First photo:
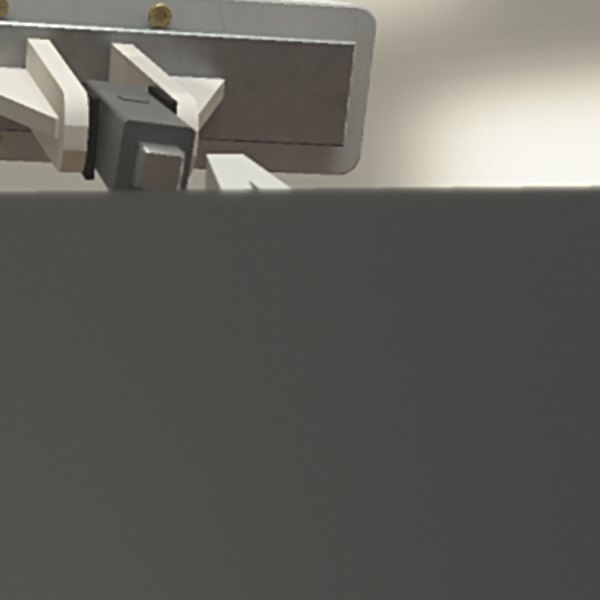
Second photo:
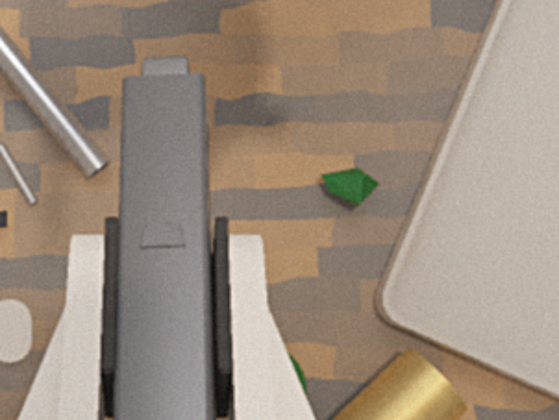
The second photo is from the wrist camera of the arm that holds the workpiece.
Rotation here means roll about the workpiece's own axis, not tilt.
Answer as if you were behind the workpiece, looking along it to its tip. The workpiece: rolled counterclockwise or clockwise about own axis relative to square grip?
counterclockwise
